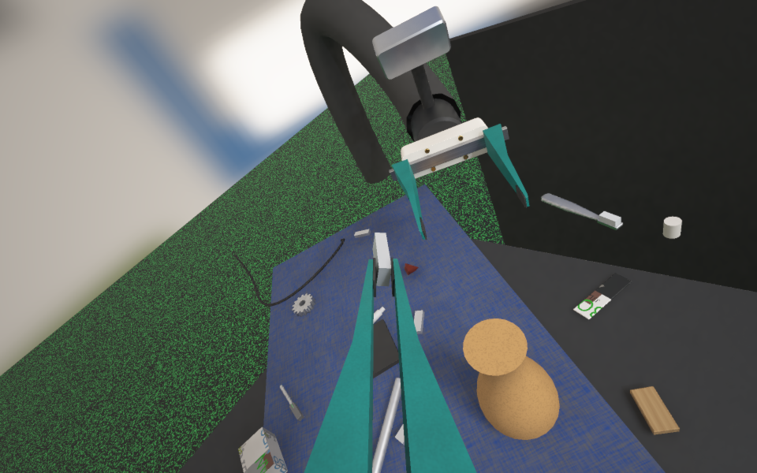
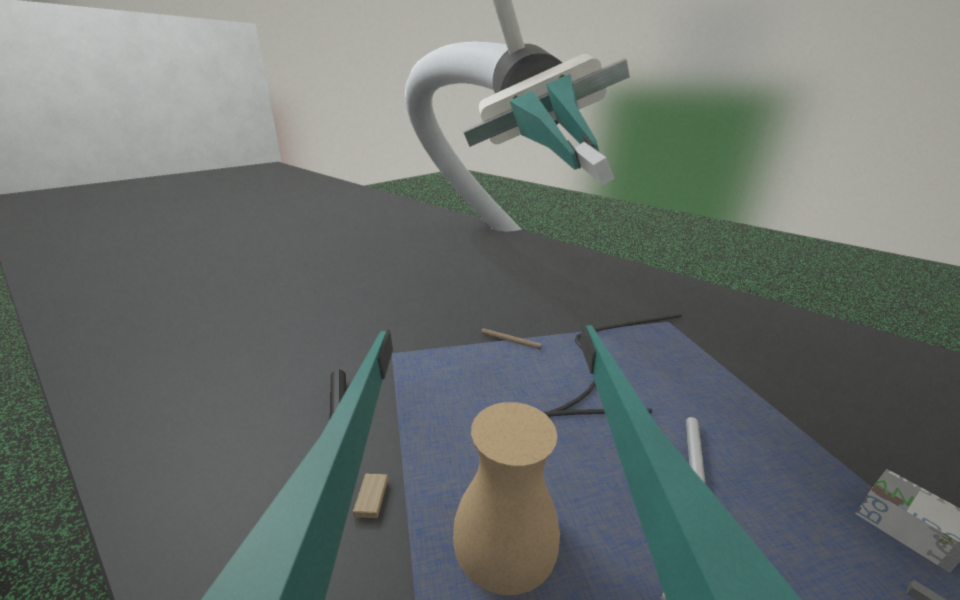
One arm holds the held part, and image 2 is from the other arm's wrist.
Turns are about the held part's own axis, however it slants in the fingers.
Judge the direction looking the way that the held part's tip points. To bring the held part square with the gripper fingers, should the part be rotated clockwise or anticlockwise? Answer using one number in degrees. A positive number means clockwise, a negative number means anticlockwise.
-8

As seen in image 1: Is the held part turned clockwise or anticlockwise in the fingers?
clockwise

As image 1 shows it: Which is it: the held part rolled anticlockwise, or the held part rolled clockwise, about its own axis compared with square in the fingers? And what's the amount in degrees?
clockwise, 8°

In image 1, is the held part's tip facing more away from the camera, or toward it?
away
